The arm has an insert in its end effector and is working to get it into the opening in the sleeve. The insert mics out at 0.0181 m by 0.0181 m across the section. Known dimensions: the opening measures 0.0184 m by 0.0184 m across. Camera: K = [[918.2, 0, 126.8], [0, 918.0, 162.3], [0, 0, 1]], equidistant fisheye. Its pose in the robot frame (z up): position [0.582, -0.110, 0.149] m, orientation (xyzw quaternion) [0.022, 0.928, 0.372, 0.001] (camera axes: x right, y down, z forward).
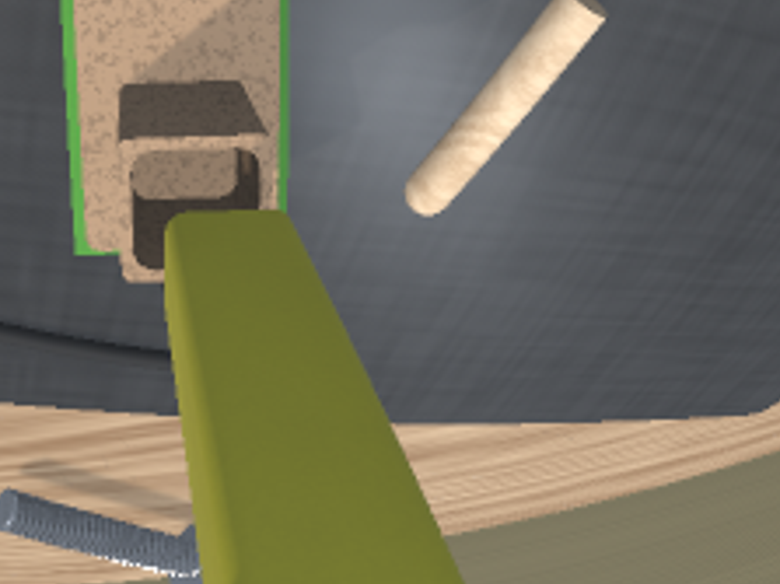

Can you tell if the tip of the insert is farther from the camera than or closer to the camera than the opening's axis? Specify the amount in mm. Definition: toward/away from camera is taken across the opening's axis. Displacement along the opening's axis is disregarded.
farther, 8.0 mm
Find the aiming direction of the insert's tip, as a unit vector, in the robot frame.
[0.03, 0.42, -0.91]
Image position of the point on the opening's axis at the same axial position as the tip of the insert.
(197, 219)
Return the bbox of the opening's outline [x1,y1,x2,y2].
[129, 146, 260, 271]
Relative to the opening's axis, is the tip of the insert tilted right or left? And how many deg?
left, 1°
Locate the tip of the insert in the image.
(227, 266)
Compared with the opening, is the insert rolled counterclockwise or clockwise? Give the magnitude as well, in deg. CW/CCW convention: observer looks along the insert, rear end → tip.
clockwise, 1°
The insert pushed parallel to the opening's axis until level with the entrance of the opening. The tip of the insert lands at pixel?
(225, 256)
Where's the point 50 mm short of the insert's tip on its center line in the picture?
(292, 488)
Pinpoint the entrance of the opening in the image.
(195, 210)
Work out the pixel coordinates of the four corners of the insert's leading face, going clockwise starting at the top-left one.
(172, 217), (283, 213), (278, 311), (172, 316)
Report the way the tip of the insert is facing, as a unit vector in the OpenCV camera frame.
[-0.03, -0.32, 0.95]
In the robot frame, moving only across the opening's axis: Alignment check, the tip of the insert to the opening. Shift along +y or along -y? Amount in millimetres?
-y, 6.7 mm
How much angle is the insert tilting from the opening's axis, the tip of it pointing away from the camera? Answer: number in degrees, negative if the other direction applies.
-1
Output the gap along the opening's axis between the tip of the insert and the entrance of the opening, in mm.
3.5 mm
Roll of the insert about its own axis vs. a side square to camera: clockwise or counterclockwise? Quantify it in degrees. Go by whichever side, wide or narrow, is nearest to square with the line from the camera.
clockwise, 16°
